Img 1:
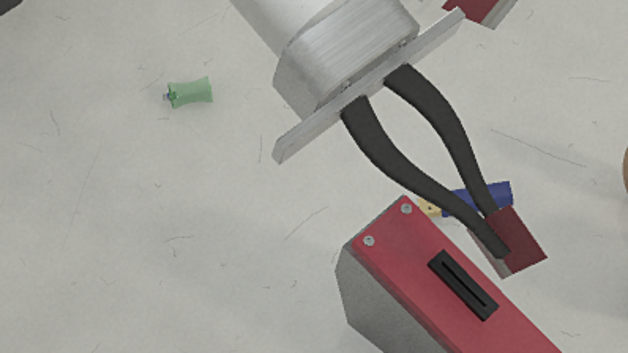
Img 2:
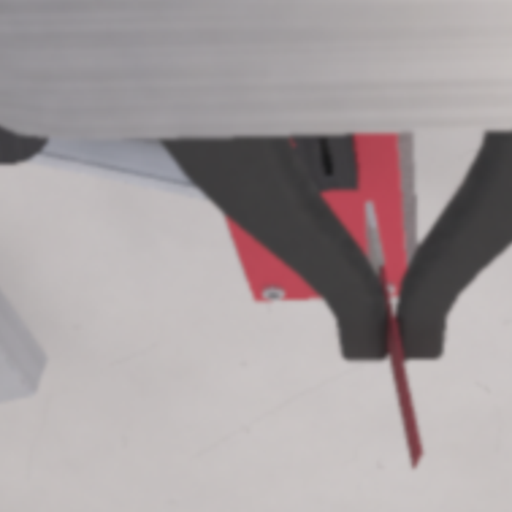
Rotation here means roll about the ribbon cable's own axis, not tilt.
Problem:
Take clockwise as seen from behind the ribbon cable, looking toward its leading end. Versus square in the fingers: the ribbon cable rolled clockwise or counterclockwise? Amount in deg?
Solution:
Clockwise, 1°
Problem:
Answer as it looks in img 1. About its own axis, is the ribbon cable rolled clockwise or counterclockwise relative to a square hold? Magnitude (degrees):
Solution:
Clockwise, 1°
